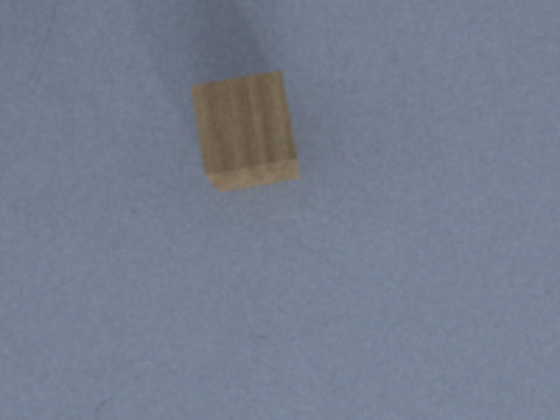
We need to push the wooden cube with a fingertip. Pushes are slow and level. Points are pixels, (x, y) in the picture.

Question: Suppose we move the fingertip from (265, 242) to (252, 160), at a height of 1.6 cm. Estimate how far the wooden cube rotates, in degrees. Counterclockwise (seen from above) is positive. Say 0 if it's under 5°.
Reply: 0
